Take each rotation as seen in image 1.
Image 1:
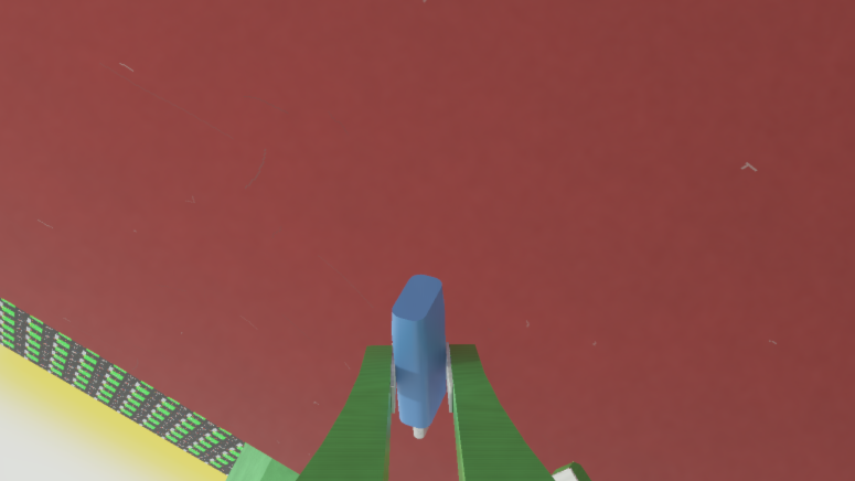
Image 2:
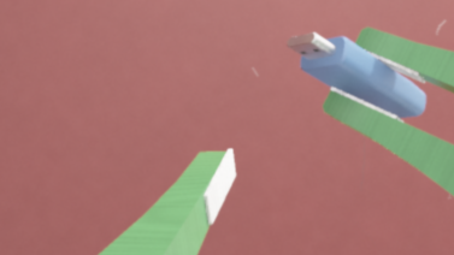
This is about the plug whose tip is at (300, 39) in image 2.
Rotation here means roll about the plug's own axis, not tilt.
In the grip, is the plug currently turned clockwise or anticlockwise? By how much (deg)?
23 deg clockwise

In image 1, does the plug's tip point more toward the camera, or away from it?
away
